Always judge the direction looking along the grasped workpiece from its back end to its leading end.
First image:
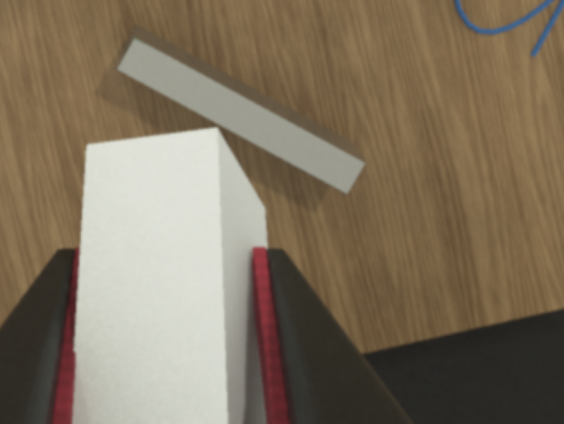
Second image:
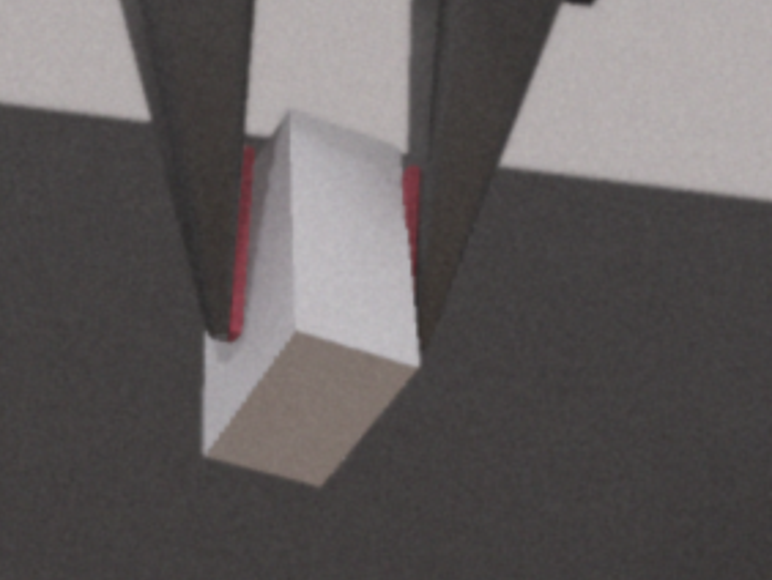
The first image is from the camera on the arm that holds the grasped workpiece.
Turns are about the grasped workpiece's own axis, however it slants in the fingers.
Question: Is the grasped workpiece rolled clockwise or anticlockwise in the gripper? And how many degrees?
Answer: 17° anticlockwise
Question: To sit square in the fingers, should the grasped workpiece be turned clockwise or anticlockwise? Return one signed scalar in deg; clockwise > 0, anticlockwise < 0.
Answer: 17
